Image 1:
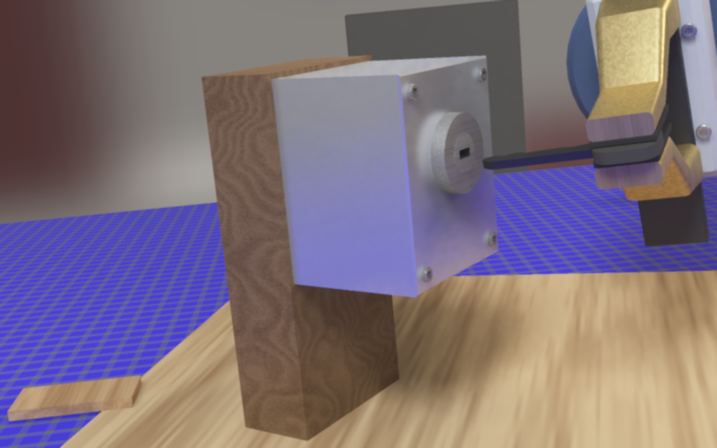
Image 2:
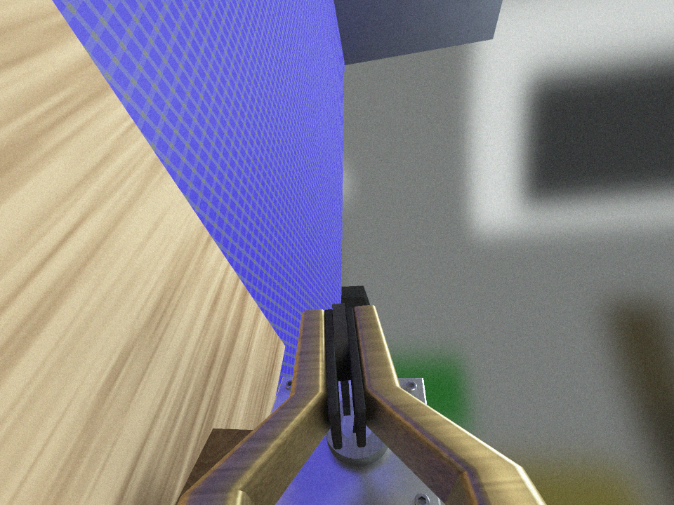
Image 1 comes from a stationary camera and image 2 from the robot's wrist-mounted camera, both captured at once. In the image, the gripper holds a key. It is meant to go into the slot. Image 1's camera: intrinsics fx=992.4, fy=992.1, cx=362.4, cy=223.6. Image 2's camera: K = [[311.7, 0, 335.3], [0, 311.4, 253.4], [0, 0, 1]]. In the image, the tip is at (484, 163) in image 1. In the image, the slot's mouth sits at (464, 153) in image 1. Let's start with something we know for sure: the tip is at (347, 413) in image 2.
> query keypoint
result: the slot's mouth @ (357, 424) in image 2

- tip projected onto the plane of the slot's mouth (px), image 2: (349, 424)
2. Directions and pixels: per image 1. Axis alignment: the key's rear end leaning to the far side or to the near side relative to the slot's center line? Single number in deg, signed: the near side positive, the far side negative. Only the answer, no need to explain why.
-9
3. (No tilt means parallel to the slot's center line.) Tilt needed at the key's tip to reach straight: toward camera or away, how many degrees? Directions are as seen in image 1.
Away, 9°
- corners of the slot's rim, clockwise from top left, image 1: (459, 150), (469, 146), (470, 155), (459, 159)
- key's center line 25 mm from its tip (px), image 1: (566, 153)
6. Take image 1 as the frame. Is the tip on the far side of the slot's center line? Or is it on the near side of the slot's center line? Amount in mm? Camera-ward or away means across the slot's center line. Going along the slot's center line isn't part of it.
far side, 0.6 mm
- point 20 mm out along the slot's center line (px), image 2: (350, 387)
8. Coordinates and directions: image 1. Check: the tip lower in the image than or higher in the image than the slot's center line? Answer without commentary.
lower
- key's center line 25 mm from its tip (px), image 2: (344, 375)
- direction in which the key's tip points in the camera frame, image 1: [-0.89, 0.09, 0.44]
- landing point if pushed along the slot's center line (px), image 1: (465, 163)
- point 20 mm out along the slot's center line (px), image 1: (525, 154)
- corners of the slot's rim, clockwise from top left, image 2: (354, 416), (361, 416), (360, 433), (352, 432)
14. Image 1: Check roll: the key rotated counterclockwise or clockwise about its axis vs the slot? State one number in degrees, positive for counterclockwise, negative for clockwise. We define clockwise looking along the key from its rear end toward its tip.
+10
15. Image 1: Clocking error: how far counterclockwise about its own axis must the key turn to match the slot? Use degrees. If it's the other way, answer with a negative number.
-10
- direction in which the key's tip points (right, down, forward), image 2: [0.06, 0.79, 0.61]
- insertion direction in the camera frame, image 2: [0.14, 0.88, 0.45]
